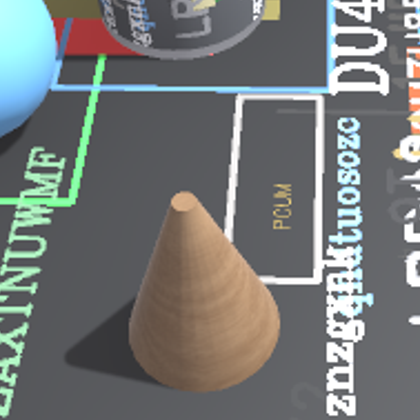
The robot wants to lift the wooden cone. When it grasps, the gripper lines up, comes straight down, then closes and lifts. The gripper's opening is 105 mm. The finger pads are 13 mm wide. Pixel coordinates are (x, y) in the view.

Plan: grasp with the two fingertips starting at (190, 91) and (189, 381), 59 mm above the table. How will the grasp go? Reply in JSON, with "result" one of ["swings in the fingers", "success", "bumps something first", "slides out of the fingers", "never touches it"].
{"result": "success"}
